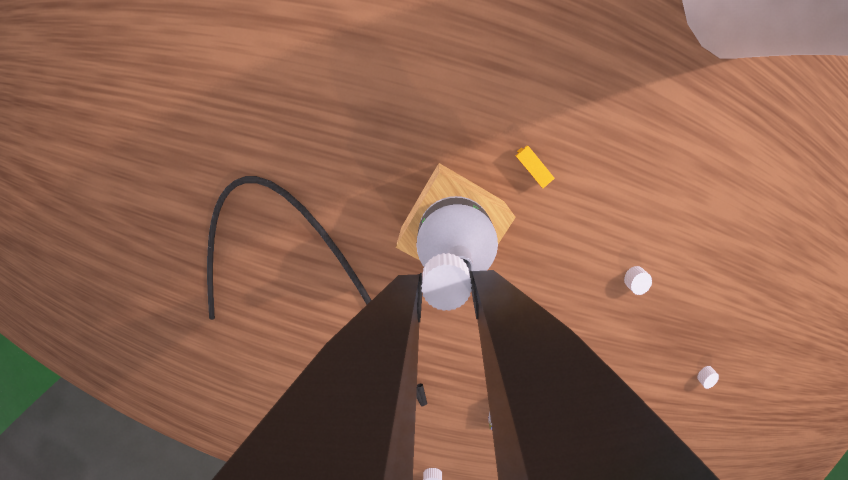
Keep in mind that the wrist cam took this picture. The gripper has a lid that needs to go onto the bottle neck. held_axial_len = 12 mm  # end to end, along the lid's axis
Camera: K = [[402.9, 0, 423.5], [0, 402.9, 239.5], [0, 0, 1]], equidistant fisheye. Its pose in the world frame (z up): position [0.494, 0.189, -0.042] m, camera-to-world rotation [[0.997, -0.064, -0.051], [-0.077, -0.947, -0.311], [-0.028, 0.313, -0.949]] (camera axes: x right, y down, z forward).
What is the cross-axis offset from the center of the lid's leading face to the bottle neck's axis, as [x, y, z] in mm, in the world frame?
[6.4, -5.8, 0.0]

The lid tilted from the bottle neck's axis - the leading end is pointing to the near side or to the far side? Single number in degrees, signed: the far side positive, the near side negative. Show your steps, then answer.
If it were straight, the lid would be seen about 23° from end-on
It's seen about 21° from end-on
Its back end leans 23 - 21 = 2° to the near side, so its leading end points to the far side
Final answer: 2

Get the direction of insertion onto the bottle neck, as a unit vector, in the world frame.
[0.00, 0.00, -1.00]

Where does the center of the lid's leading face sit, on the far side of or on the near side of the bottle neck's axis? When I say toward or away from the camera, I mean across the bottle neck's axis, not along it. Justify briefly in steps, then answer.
Leading end at x=445, y=275, bottle neck at x=460, y=268
Gap along the axis ≈ 19.5 mm
Pushed straight on, it lands at x=444, y=256
Its miss has a component of 13.6 px to the near side
Scale that way ≈ 2.24 px/mm
Offset = 13.6 / 2.24 = 6.1 mm
Final answer: near side

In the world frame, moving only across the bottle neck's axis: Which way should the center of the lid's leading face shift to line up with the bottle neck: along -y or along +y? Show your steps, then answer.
Move right ≈ 6.1 mm, along [1.00, 0.05, 0.00]
Move to the far side ≈ 6.1 mm, along [0.05, -1.00, 0.00]
y: 6.1 × 0.05 + 6.1 × -1.0 = -5.8 mm
Final answer: -y
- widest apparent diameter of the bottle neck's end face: 26 px
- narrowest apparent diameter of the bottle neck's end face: 24 px
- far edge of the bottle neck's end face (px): x=462, y=280
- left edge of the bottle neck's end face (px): x=447, y=269
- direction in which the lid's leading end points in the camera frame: [0.03, -0.28, 0.96]
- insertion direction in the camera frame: [0.03, -0.31, 0.95]
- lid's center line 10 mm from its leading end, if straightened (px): x=446, y=286
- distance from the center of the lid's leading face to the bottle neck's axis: 8.6 mm
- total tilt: 2°
